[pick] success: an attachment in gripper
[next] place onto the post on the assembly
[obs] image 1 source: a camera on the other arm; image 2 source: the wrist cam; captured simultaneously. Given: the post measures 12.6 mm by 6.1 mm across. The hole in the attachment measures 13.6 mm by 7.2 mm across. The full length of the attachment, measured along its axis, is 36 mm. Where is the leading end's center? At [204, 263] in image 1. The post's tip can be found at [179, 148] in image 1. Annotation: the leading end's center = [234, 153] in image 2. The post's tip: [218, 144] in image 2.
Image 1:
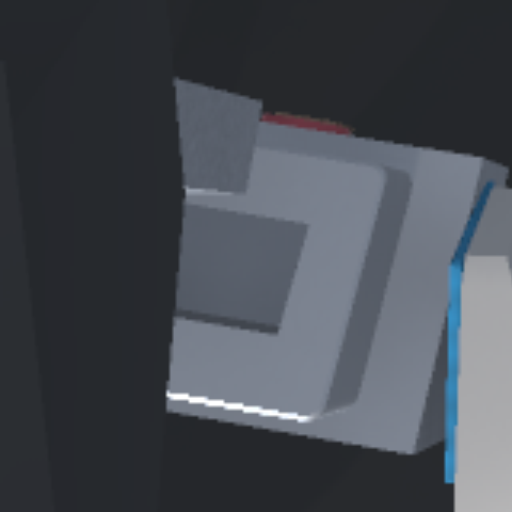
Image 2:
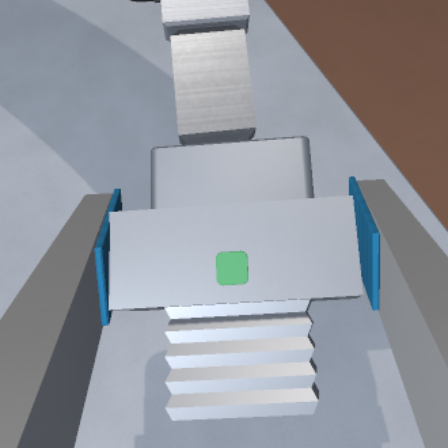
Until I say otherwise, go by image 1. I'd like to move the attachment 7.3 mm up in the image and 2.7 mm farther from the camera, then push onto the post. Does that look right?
No. Tilt the attachment's back end 3° closer to the camera, pivoting on its leading end. Roll it 8° clockwise, as seen from its back end. Then make that move, and slide it straight on.
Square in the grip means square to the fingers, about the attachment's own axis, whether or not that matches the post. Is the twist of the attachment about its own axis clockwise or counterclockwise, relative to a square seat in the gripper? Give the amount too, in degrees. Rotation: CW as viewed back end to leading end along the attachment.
counterclockwise, 6°
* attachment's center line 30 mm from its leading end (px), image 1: [321, 266]
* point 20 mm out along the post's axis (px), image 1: [280, 165]
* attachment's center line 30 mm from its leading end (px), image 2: [245, 366]
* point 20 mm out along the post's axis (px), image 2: [231, 271]
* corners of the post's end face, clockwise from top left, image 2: [189, 145], [247, 139], [246, 143], [189, 149]
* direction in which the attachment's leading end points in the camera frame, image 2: [-0.05, -0.93, 0.36]
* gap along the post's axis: 3.2 mm
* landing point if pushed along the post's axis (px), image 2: [232, 132]
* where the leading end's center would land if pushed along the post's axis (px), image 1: [185, 263]
